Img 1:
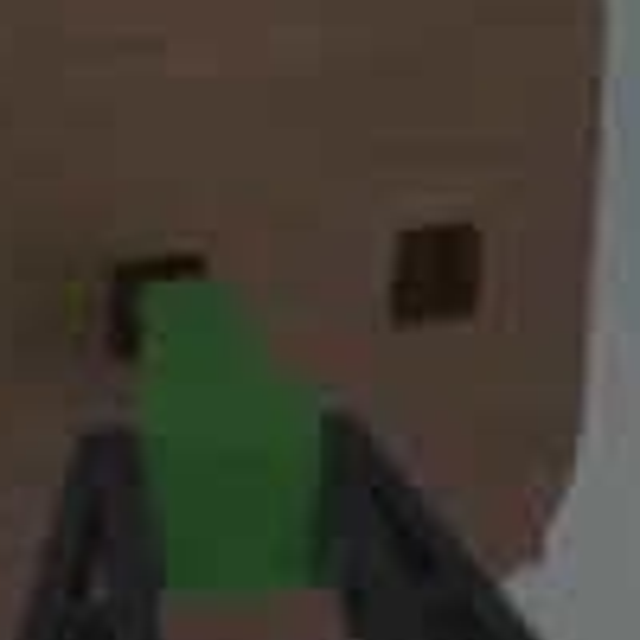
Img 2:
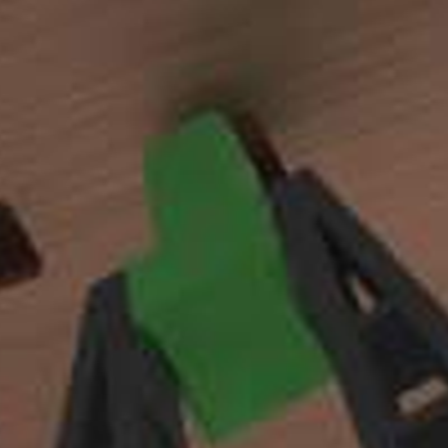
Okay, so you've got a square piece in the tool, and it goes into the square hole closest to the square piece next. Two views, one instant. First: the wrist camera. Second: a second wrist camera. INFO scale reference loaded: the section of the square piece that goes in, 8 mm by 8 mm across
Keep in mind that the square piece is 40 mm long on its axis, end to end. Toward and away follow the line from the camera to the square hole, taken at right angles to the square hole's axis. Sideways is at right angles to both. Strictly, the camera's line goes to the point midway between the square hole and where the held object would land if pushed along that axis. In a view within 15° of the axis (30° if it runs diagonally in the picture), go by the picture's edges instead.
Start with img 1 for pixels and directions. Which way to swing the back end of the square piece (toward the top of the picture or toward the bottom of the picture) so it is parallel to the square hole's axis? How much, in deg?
Up, 1°

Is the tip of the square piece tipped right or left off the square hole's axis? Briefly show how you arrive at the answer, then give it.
Tip at (190, 328)
30 mm back along its center line: (223, 465)
If it were straight, that would be at (371, 443)
The difference has a component of 137.2 px left
At about 13.47 px/mm, that's 137.2 / 13.47 = 10.2 mm
Its back end leans asin(10.2 / 30) = 20° that way, so its tip points right
Answer: Right

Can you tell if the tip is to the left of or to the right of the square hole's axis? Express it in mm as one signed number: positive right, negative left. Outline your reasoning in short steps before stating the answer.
Tip at (190, 328), square hole at (158, 307)
Gap along the axis ≈ 2.2 mm
Pushed straight in, it lands at (179, 321)
Its miss has a component of 20.8 px right
Scale that way ≈ 11.69 px/mm
Offset = 20.8 / 11.69 = 1.8 mm
Answer: 1.8

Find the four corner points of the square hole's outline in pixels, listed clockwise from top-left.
(108, 260), (208, 249), (207, 352), (109, 365)

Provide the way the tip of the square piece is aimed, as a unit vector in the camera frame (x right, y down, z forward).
[-0.08, -0.33, 0.94]

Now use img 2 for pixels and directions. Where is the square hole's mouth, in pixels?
(230, 162)

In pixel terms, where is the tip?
(199, 168)

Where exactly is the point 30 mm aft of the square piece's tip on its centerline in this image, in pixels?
(231, 299)

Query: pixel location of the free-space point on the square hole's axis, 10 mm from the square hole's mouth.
(204, 219)

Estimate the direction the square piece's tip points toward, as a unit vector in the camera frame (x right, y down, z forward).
[-0.08, -0.33, 0.94]

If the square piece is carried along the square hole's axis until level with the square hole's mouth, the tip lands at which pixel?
(205, 156)

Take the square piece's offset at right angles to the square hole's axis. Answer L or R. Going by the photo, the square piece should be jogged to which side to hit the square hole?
R
